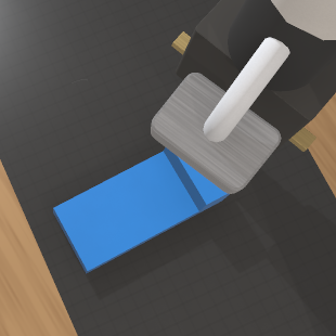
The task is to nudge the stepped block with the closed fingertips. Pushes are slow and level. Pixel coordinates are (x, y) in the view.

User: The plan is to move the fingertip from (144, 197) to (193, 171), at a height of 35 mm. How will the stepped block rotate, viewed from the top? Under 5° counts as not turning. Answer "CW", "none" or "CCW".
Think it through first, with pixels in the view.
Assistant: In the view, it goes mostly right.
The center of mass is at (151, 197). Projected to the push's height, it's at (156, 190).
The push's line passes through the center of mass.
Pushing right, through the center of mass, slides it with almost no turn.
Answer: none
